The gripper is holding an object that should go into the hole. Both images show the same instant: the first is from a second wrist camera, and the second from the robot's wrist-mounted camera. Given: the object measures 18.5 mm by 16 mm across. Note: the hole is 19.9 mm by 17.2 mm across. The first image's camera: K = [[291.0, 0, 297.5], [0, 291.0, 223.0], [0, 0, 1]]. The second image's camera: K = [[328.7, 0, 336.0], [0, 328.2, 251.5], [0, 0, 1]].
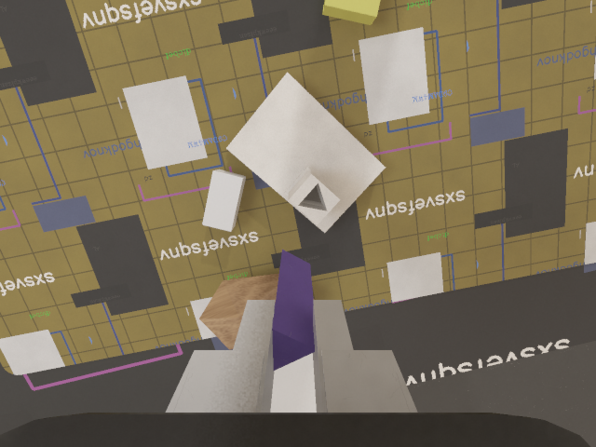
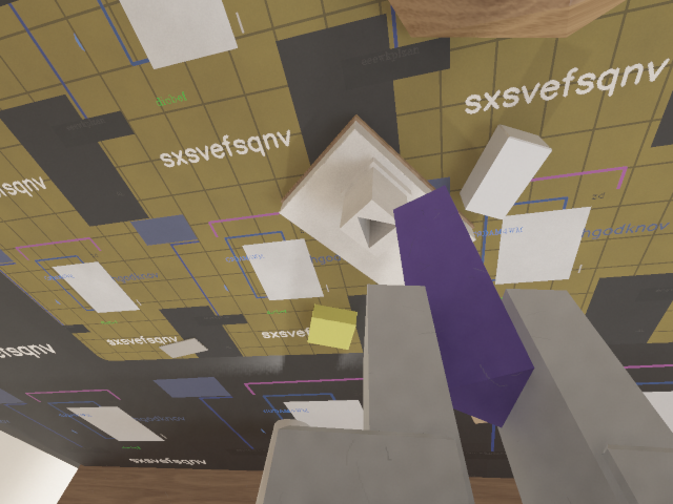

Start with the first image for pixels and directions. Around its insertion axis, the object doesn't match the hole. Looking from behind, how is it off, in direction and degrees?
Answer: Counter-clockwise by 42°
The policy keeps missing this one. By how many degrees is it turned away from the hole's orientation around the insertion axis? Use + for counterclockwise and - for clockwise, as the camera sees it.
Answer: 42°
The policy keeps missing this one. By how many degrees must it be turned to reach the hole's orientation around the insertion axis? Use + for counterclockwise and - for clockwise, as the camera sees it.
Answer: -42°
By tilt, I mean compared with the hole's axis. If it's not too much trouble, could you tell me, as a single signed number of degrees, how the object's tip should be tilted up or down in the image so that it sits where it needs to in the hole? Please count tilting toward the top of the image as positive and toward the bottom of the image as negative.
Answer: -4°
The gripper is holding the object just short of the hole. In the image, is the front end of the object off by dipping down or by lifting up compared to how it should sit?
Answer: up
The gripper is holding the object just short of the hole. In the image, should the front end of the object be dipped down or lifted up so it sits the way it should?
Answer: down
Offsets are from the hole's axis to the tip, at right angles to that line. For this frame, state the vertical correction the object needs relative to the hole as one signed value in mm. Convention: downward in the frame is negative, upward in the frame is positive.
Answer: +32.2 mm
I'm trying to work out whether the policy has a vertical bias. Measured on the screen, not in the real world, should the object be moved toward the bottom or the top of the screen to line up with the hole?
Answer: Top
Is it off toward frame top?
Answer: No
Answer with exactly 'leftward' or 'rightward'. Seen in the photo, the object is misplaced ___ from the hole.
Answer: leftward
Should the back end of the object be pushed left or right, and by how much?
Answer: Right, 2°
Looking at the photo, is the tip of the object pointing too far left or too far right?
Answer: It's pointing too far right.
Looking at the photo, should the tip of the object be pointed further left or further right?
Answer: It should be pointed further left.
